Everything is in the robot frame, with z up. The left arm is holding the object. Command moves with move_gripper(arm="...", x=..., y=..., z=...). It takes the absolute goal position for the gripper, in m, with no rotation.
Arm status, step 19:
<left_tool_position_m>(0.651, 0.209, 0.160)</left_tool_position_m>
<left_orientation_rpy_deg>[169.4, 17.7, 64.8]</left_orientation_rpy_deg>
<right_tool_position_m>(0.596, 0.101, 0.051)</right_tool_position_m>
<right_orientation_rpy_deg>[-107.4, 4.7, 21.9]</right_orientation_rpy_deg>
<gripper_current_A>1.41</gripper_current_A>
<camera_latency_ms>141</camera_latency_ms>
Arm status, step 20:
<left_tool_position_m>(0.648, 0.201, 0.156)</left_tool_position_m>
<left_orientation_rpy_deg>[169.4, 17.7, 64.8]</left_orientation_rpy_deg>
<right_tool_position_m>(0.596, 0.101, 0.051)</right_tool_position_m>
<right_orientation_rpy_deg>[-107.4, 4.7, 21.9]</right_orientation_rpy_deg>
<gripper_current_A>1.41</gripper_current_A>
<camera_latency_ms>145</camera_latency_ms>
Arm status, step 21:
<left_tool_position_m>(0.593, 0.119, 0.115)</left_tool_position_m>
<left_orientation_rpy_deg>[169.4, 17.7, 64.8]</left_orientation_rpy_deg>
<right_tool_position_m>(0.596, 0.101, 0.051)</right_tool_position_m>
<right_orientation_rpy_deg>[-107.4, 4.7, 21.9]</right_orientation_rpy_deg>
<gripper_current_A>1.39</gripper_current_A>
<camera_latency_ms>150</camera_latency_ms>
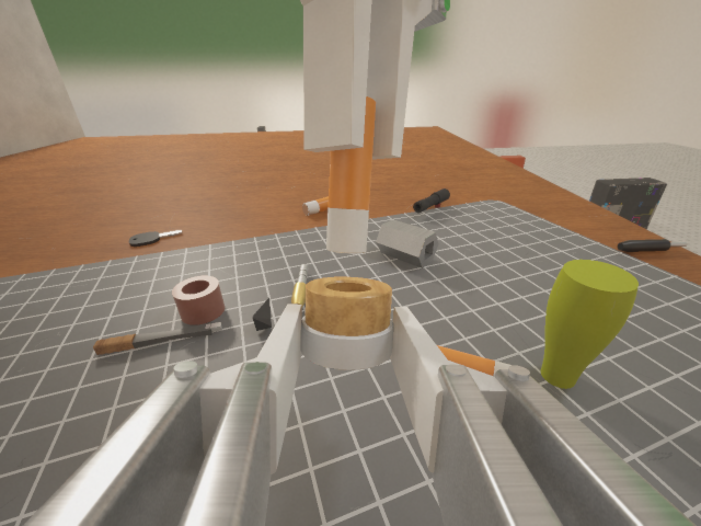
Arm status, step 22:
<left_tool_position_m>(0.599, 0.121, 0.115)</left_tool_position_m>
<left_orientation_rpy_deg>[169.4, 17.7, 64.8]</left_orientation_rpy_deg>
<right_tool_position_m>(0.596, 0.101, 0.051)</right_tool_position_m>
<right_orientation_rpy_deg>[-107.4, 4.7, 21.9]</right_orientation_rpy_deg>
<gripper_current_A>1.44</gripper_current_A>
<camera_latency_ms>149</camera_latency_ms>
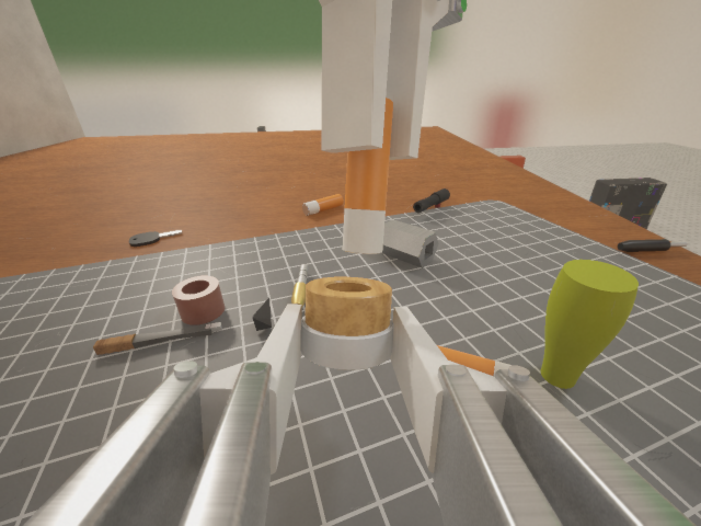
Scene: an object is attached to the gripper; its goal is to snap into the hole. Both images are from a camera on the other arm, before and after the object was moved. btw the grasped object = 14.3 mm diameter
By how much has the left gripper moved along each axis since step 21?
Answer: (0.006, 0.002, 0.000)
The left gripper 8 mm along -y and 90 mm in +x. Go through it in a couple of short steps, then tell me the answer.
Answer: Now at (0.599, 0.121, 0.115)
Move by (0.090, -0.008, 0.000)
x: 0.599 + 0.090 = 0.689
y: 0.121 - 0.008 = 0.113
z: 0.115 + 0.000 = 0.115
Answer: move_gripper(arm="left", x=0.689, y=0.113, z=0.115)
